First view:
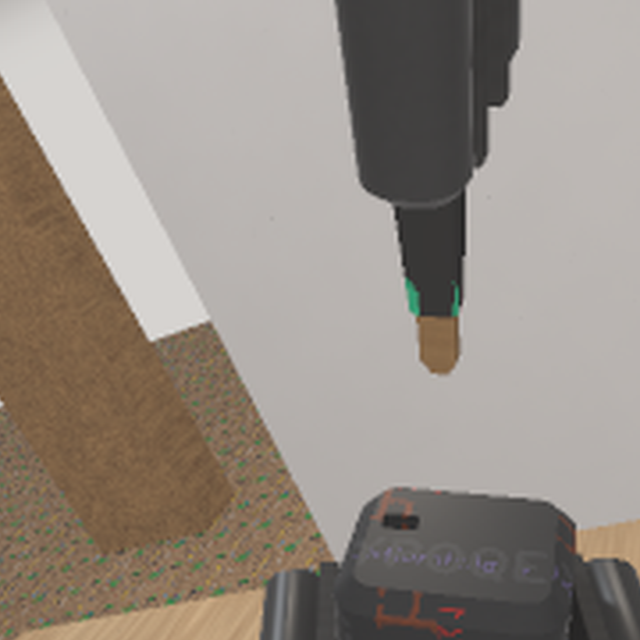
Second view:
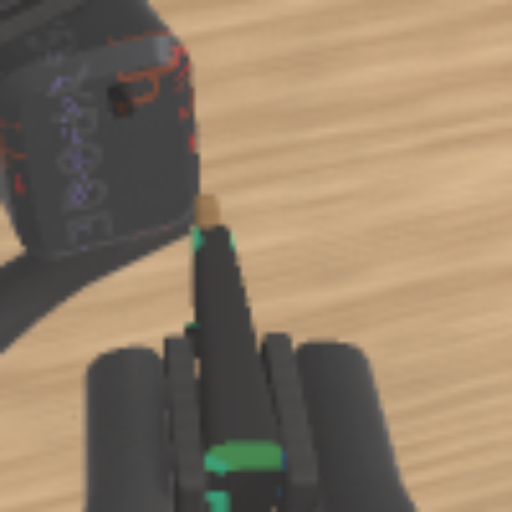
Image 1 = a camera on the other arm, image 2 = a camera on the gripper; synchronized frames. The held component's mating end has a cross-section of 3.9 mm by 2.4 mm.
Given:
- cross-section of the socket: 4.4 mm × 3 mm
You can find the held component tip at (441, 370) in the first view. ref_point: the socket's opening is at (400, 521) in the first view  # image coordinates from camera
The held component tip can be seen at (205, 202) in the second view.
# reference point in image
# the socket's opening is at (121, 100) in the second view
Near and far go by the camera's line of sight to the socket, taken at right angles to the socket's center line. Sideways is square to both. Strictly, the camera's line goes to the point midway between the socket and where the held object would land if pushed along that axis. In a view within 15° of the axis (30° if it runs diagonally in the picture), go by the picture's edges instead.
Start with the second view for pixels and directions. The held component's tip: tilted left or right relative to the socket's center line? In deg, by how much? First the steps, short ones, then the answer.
Tip at (205, 202)
30 mm back along its center line: (229, 380)
If it were straight, that would be at (321, 369)
The difference has a component of 81.6 px left
At about 11.4 px/mm, that's 81.6 / 11.4 = 7.2 mm
Its rear end leans asin(7.2 / 30) = 14° that way, so its tip points right
=> Right, 14°
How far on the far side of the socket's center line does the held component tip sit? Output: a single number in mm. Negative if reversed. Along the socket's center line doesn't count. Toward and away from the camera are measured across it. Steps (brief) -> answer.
The second view: tip at (205, 202), socket at (121, 100)
The first view: tip at (441, 370), socket at (400, 521)
Let g be the gap along the axis, d the offset away from the second view's camera, and s the offset to the right in the second view
s ≈ 1.2 mm
In the second view it looks 13.6 mm out along the axis: 0.52 g + 0.86 d - 0.01 s = 13.6
In the first view it looks 15.8 mm out along the axis: 0.8 g + 0.14 d + 0.58 s = 15.8
Solving: g = 18.0 mm, d = 4.9 mm
=> +4.9
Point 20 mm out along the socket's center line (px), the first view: (397, 363)
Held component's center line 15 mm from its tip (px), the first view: (433, 247)
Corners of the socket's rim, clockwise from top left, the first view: (384, 512), (421, 516), (416, 531), (379, 527)
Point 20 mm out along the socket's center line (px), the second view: (180, 186)
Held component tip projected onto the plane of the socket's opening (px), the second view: (151, 125)
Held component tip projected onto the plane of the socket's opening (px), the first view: (439, 509)
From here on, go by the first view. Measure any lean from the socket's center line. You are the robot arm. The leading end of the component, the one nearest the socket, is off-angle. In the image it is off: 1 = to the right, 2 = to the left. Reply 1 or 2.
1
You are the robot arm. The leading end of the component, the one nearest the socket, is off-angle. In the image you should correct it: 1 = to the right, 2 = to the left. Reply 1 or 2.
2
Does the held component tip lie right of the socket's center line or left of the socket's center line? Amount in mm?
Right, 4.5 mm
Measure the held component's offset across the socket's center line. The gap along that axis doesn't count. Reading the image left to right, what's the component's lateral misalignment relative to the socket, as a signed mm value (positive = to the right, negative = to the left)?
+4.5 mm
